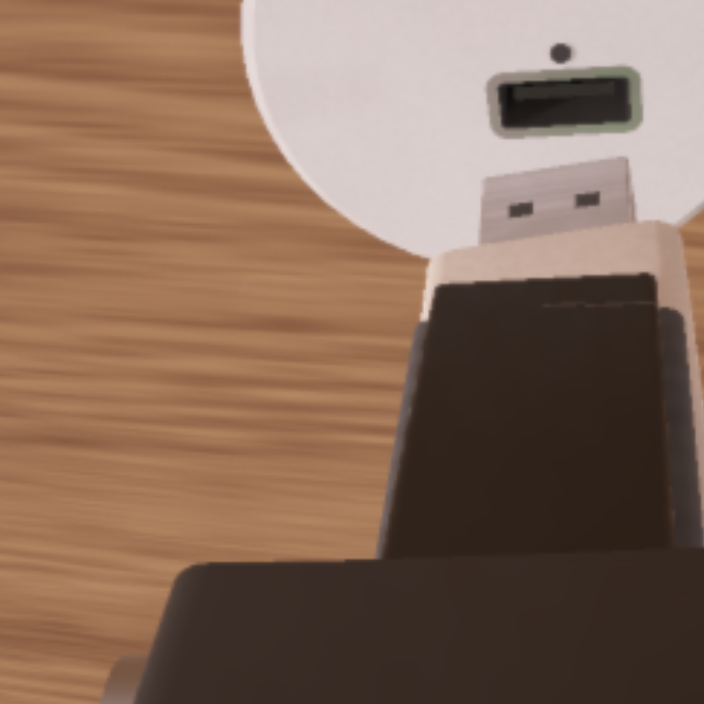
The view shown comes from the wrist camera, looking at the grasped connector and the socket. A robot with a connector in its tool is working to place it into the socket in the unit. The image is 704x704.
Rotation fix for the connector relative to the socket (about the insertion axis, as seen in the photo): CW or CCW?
CW
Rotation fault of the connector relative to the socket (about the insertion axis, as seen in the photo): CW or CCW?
CCW
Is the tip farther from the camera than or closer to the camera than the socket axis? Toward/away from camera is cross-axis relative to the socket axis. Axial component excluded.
Closer
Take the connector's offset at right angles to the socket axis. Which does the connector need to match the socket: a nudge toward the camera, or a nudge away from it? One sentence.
It needs a nudge away from the camera.
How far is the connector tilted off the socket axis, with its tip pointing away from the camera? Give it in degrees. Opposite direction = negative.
-2
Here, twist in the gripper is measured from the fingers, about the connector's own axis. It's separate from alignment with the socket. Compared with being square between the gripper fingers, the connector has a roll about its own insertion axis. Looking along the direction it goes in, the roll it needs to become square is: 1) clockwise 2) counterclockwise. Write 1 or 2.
1
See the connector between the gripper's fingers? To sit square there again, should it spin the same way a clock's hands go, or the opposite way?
It should spin the same way as a clock's hands, by 6°.
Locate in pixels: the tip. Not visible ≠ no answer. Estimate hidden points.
(559, 187)
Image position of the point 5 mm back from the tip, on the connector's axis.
(559, 222)
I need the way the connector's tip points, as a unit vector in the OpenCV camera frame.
[-0.02, -0.69, 0.72]
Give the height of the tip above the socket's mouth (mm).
18.0
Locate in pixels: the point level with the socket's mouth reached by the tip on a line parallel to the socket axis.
(563, 88)
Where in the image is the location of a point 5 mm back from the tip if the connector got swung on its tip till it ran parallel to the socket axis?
(557, 220)
